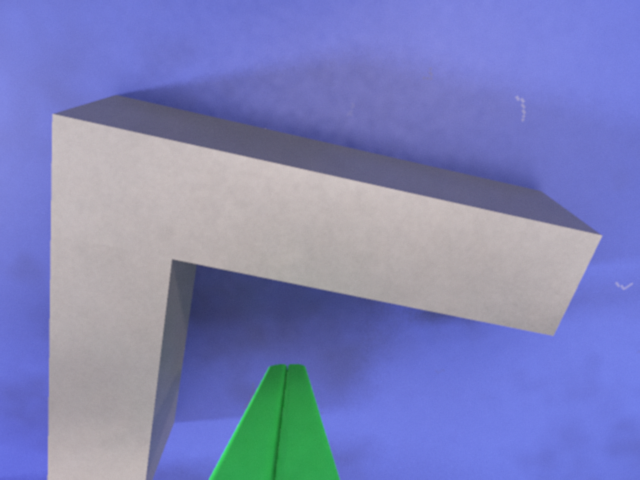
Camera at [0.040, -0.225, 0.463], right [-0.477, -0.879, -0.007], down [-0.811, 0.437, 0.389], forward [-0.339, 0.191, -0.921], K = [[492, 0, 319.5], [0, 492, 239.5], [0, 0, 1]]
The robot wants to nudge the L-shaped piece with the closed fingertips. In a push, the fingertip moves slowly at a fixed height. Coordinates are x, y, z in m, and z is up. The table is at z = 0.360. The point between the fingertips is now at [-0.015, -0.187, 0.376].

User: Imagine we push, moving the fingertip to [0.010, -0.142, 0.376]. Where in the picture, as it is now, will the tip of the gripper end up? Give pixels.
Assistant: [45, 365]

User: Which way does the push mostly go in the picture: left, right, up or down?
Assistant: left

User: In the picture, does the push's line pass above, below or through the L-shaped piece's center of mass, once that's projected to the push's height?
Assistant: Below it

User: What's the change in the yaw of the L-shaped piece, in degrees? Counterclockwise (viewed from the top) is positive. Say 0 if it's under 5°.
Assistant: -25
